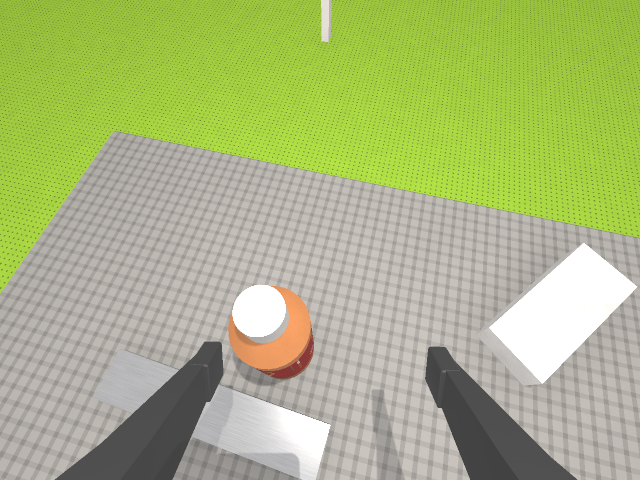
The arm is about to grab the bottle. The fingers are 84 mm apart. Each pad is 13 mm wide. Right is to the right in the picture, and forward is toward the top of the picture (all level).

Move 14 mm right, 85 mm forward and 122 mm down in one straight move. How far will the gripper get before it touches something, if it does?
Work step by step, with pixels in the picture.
Path of the gripper's tip: (324, 360) to (340, 272)
Height above the table: 155 mm to 33 mm
After 31 mm, a finger hits the bottle at (246, 334).
Answer: About 31 mm

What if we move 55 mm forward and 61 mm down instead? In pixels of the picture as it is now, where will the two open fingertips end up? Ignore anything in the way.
(258, 280) and (388, 283)

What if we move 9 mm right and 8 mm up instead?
(238, 355) and (454, 360)
